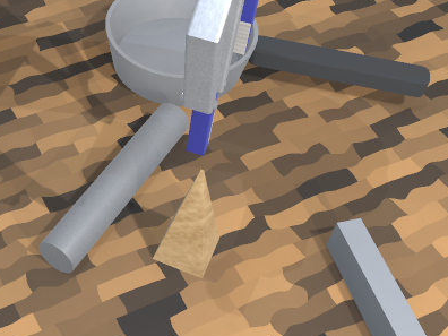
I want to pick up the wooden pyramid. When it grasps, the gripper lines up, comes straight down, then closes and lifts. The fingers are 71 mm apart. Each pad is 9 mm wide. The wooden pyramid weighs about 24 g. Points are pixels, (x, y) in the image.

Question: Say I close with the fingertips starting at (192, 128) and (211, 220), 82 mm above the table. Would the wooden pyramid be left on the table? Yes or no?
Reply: No
